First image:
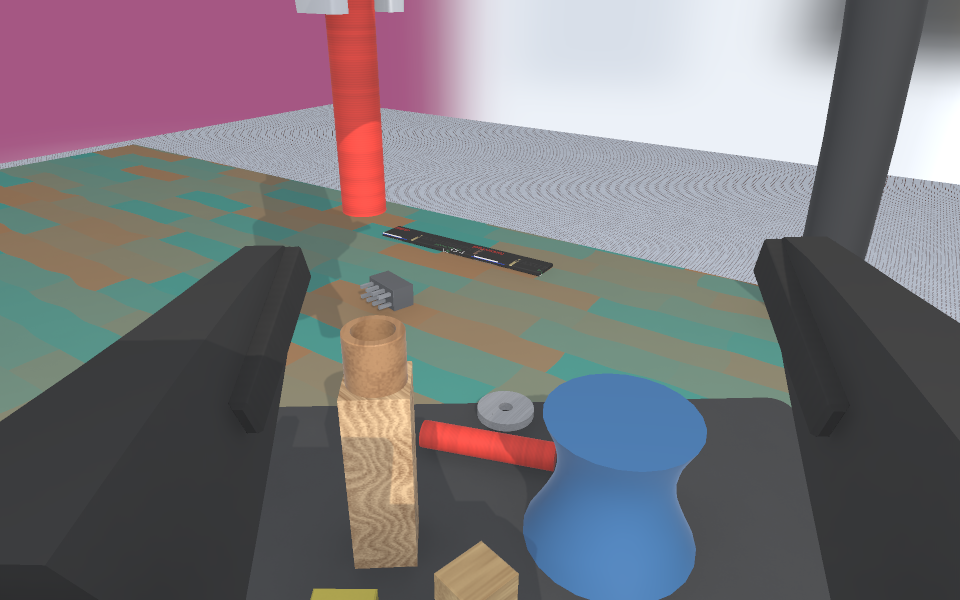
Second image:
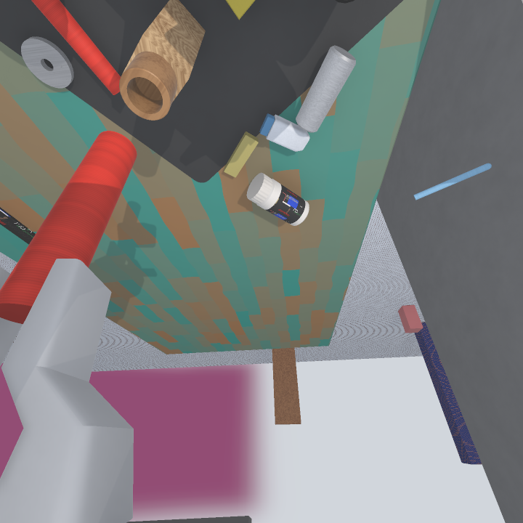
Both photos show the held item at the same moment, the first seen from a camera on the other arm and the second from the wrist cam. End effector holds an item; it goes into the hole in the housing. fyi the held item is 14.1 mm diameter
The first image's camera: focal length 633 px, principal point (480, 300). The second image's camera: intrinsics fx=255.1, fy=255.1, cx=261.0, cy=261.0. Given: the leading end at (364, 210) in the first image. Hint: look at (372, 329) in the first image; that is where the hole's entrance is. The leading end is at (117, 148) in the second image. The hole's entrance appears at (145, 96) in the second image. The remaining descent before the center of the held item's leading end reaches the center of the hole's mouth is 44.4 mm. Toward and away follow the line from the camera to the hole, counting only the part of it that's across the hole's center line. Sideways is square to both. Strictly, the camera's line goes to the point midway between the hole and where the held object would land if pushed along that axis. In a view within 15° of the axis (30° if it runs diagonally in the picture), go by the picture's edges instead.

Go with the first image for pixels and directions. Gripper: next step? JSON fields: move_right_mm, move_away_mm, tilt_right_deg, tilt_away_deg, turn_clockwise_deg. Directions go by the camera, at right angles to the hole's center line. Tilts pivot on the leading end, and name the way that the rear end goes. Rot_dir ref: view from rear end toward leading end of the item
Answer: {"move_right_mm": -0.1, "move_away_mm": -0.1, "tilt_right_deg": 0, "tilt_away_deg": 0, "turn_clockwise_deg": 0}

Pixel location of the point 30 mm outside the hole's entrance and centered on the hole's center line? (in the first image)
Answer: (367, 251)

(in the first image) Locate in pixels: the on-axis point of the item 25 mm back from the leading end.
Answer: (358, 132)

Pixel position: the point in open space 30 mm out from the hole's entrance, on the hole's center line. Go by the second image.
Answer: (127, 129)

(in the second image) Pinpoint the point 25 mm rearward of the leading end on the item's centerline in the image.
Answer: (94, 191)

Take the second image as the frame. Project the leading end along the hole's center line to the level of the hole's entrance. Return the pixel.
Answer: (144, 96)

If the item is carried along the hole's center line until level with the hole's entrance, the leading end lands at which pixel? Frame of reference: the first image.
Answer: (373, 329)
